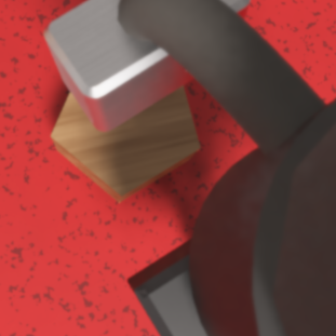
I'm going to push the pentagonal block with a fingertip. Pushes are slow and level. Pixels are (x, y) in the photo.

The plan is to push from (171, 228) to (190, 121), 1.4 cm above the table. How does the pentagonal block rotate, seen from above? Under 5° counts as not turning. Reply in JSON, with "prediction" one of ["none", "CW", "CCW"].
{"prediction": "CCW"}
